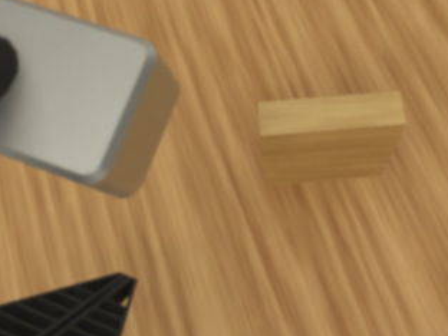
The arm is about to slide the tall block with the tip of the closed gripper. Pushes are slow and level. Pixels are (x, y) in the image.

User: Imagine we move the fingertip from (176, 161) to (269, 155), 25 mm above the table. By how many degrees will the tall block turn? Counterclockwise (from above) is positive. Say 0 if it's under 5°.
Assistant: 0

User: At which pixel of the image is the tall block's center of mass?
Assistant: (326, 143)

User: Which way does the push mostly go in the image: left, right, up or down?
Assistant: right
